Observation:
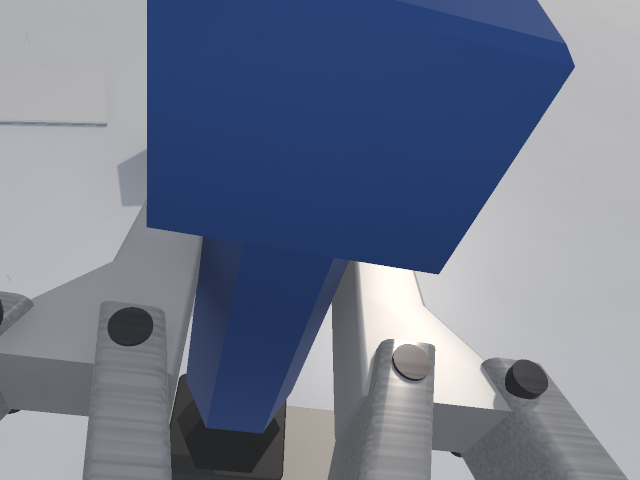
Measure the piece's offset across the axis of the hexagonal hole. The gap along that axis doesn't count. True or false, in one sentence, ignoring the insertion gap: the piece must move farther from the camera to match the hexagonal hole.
True, it must move farther from the camera.

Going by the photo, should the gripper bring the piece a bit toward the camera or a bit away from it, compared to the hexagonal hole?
A bit away from the camera, 0.6 mm.

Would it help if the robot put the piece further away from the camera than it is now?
Yes
